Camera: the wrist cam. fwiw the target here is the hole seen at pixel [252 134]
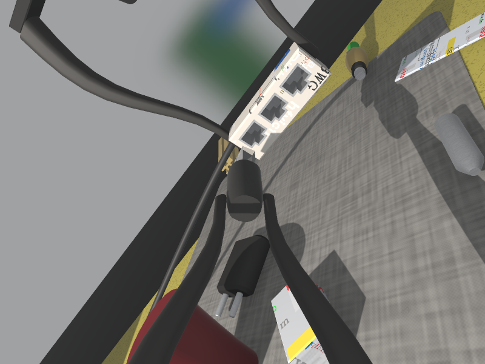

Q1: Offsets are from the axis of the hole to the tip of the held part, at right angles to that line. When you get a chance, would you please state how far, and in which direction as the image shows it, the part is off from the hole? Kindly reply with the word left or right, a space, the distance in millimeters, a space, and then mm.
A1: left 4.6 mm
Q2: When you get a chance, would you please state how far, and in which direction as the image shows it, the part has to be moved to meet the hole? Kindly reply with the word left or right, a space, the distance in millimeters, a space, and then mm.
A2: right 4.6 mm
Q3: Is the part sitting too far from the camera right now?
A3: Yes
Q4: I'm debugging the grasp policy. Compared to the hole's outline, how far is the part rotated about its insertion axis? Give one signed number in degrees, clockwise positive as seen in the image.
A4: -10°
